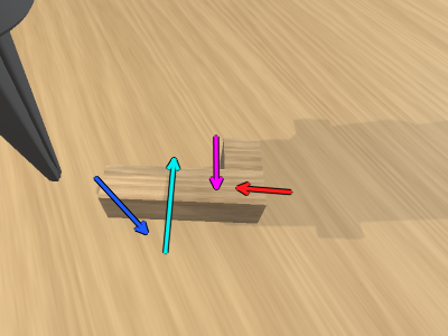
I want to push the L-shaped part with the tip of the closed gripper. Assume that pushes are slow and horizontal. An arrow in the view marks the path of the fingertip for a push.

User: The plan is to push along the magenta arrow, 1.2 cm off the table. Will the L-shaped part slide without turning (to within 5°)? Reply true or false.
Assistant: false
